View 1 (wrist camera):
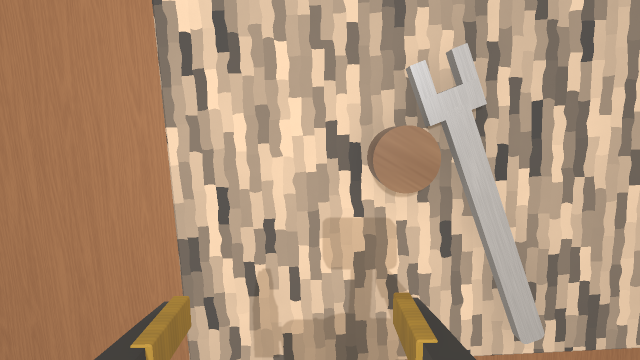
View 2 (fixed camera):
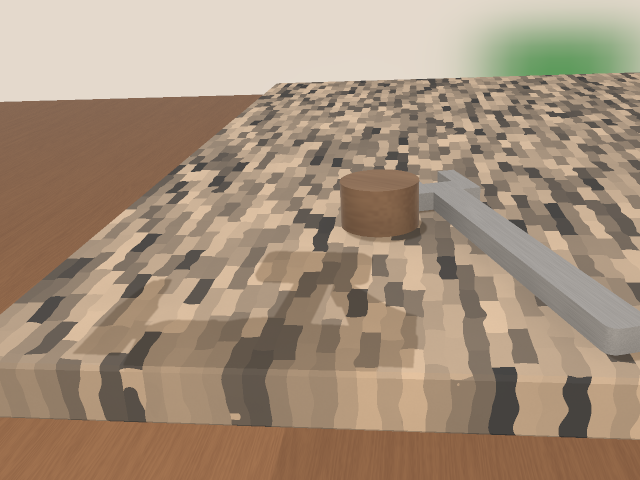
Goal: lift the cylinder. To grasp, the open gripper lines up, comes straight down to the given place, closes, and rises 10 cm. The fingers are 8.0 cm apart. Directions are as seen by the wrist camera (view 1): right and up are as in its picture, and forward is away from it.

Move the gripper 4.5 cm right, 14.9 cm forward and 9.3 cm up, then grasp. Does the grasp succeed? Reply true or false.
false
